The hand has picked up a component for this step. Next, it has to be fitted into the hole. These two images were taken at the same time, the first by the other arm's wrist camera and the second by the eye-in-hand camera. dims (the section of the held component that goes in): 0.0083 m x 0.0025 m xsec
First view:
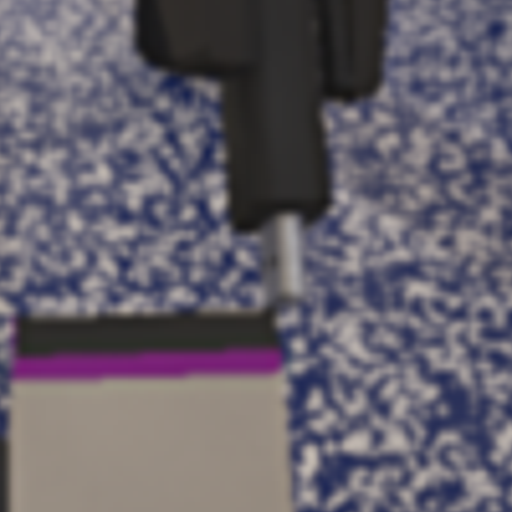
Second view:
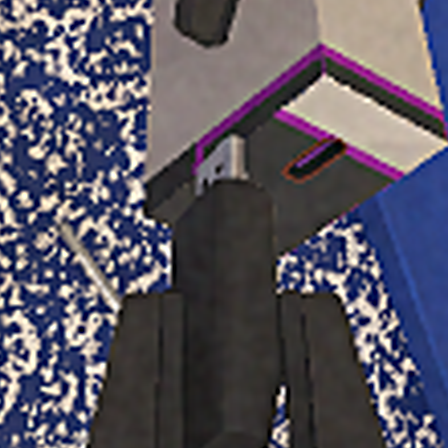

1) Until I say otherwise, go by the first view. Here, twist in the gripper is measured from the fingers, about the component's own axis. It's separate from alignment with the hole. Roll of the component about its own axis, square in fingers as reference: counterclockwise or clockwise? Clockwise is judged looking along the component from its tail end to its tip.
clockwise
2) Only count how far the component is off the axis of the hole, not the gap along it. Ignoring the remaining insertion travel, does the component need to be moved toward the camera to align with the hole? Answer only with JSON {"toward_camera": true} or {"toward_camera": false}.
{"toward_camera": true}
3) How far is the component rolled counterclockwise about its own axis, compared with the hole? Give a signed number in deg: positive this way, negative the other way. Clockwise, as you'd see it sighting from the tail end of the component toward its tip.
8.5
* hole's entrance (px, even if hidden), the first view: (153, 330)
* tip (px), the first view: (286, 304)
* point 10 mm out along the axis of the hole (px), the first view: (149, 208)
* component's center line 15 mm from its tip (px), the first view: (272, 131)
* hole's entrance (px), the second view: (315, 159)
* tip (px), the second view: (220, 154)
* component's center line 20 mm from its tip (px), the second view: (224, 327)
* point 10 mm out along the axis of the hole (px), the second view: (323, 237)
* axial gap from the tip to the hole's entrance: 2.3 mm
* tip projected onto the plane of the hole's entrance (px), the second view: (220, 137)
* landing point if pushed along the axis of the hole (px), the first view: (289, 332)
